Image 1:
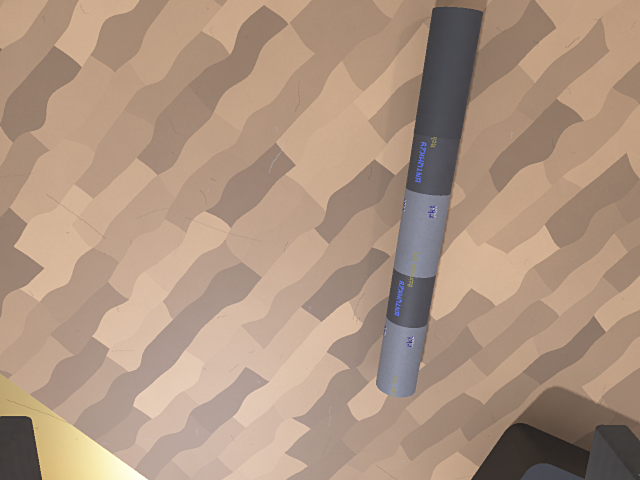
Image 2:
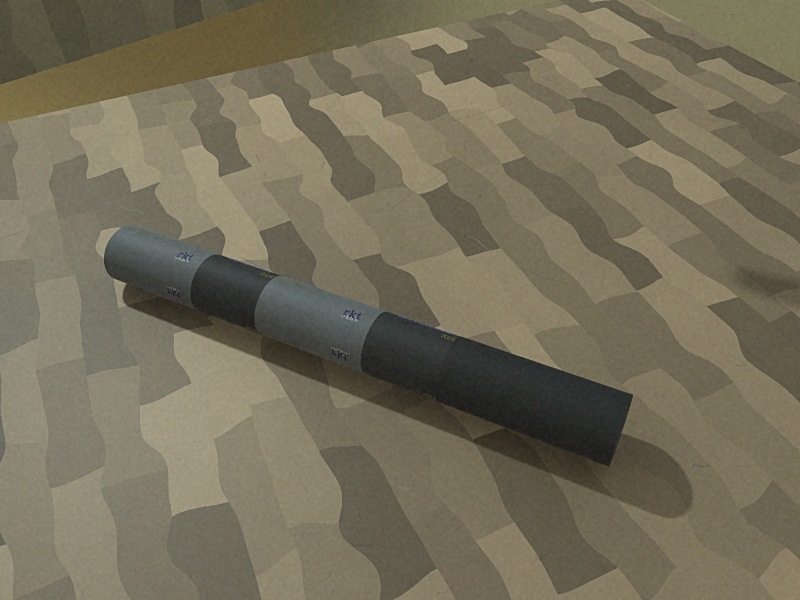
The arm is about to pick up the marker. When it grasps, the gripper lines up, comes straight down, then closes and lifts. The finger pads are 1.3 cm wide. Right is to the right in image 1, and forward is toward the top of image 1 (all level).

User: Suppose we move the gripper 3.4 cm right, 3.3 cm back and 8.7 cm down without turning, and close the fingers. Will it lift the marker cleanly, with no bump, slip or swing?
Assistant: No.

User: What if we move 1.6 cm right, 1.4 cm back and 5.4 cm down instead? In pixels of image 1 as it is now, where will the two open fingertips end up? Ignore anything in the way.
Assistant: [192, 365] and [546, 370]

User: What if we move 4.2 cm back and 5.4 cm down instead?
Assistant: [148, 443] and [483, 448]

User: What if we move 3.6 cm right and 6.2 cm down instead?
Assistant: [262, 311] and [608, 317]

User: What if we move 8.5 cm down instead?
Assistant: [163, 282] and [468, 287]

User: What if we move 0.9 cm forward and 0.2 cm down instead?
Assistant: [36, 402] and [589, 410]
